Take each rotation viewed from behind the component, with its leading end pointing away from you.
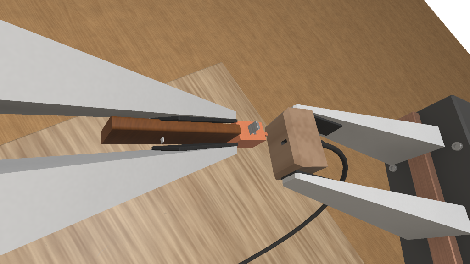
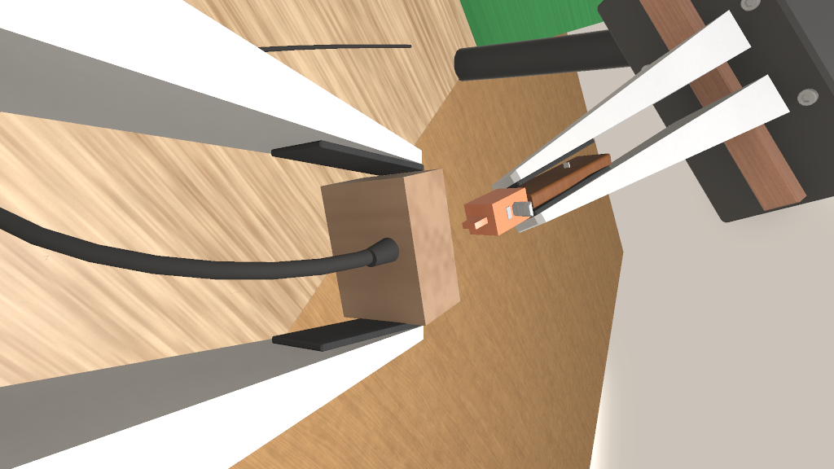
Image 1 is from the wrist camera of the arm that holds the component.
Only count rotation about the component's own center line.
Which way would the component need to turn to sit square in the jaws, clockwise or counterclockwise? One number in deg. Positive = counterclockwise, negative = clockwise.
-22
